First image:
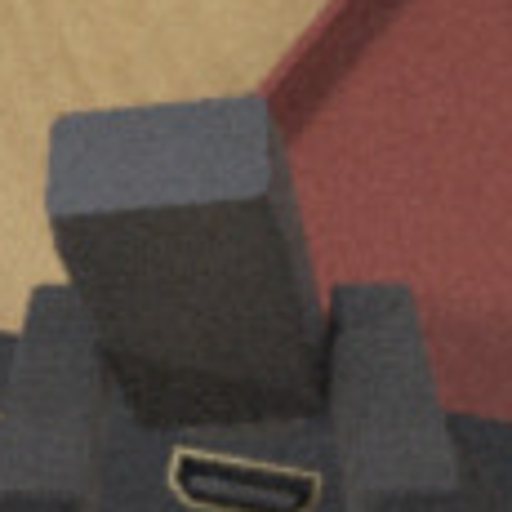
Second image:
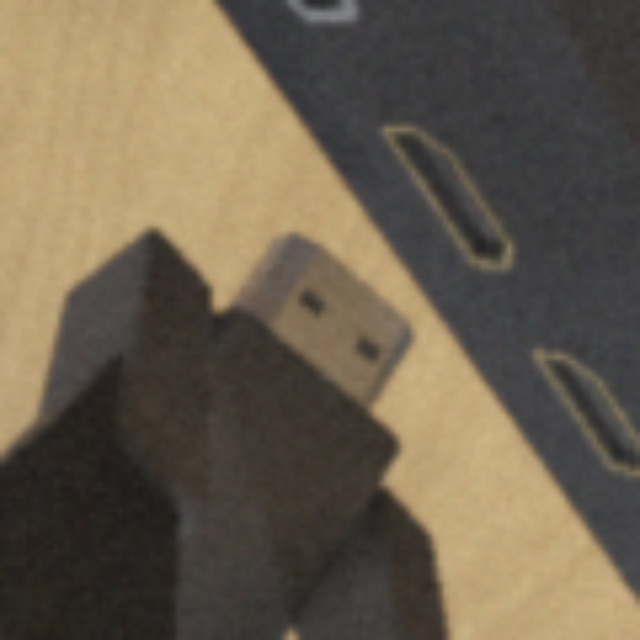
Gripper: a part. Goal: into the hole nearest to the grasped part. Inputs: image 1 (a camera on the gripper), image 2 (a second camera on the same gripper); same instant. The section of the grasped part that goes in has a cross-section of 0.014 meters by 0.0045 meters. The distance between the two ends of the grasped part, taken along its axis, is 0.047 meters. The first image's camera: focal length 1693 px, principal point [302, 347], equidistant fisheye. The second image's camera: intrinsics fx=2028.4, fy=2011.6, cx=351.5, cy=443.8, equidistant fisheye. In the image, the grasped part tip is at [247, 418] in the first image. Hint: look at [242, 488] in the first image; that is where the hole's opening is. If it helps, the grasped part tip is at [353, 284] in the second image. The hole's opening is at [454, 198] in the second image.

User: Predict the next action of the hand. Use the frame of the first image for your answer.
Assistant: Tilt the part's rear end 6.7° to the right and 2.4° nearer to the camera, pivoting on its tip. Roll it 12.8° clockwise, as seen from its rear end. Move the part 1.1 mm to the left and 3.4 mm nearer to the camera. Then push it straight in.
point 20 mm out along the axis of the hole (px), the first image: [235, 409]
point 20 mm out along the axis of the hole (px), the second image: [311, 379]
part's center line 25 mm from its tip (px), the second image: [187, 545]
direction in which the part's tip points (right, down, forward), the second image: [0.50, -0.82, 0.28]
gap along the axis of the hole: 10.2 mm
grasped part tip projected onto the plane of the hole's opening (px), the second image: [424, 196]
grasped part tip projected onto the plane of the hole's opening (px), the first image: [250, 457]
